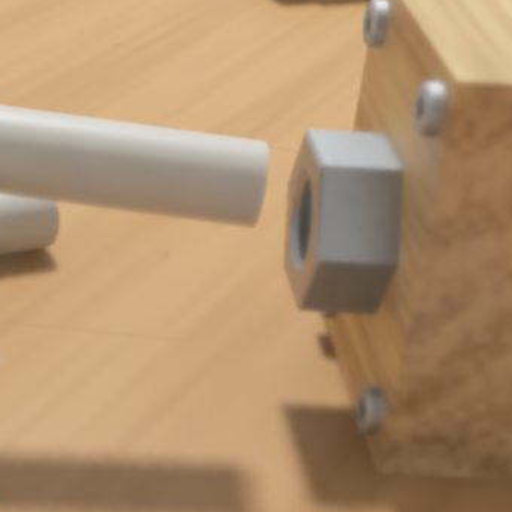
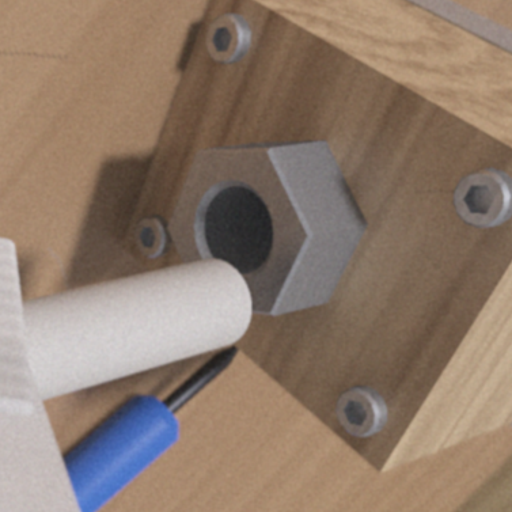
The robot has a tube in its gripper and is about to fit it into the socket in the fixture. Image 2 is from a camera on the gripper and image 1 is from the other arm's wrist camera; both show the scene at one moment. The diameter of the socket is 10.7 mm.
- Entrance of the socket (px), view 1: [300, 219]
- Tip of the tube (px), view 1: [258, 184]
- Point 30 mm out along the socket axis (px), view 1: [58, 205]
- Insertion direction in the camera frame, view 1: [1.00, 0.05, 0.06]
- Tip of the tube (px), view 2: [214, 302]
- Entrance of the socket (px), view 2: [232, 231]
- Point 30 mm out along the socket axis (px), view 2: [34, 268]
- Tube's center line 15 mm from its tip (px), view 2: [123, 326]
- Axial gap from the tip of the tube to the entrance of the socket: 6.8 mm
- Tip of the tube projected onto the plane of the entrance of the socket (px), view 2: [254, 293]
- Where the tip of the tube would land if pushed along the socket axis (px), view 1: [314, 188]
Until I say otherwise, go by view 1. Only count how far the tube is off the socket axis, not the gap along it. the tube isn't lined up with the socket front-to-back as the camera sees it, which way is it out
forward, toward the camera
